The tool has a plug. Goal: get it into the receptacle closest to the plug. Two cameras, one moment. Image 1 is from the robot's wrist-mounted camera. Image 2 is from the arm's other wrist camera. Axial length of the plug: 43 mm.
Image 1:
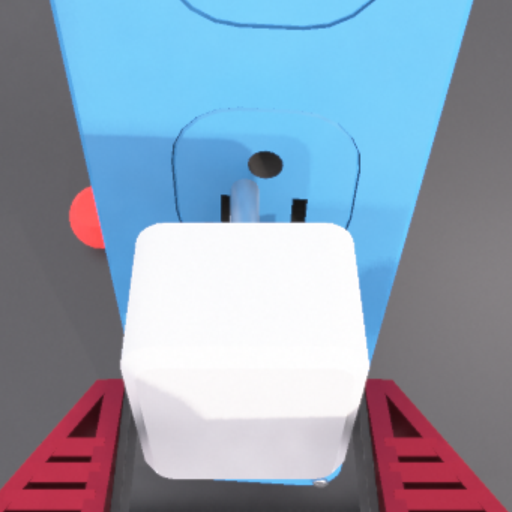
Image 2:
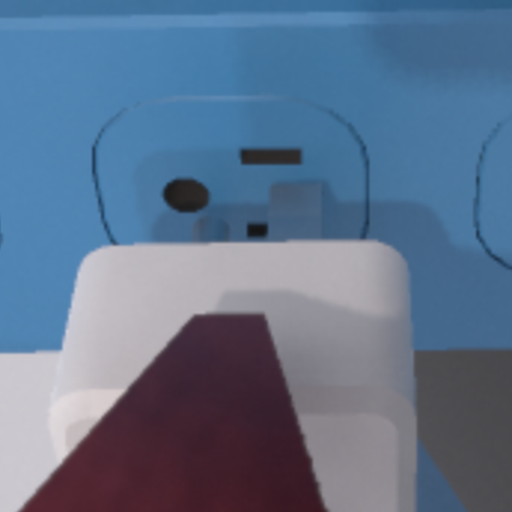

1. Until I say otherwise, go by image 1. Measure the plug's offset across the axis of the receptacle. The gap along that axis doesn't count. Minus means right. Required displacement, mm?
-3.1 mm
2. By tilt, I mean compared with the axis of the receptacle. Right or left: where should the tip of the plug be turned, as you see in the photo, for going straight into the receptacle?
right
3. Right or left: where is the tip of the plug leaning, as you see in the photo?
left
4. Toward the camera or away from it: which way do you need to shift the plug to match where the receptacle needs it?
Toward
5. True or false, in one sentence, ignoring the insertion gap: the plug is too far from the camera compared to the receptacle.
True, it is too far from the camera.
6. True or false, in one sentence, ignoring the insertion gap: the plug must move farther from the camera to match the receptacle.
False, it must not move farther from the camera.
